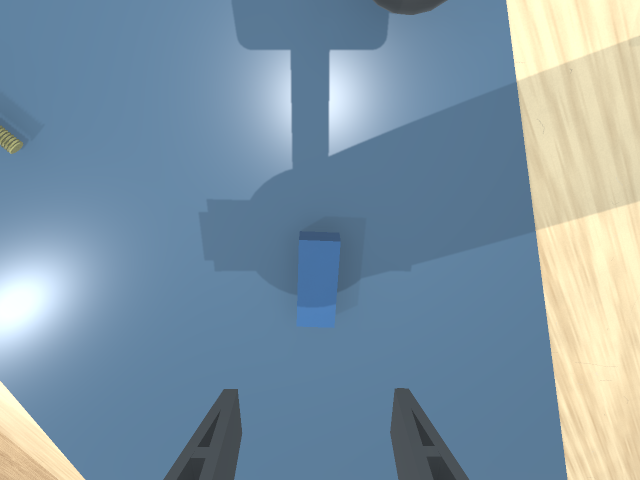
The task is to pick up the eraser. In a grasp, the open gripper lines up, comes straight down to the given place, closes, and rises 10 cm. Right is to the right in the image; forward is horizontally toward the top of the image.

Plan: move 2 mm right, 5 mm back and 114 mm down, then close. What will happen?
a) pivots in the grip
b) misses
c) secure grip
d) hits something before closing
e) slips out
c

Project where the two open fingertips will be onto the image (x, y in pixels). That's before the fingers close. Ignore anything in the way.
(280, 251) and (359, 251)
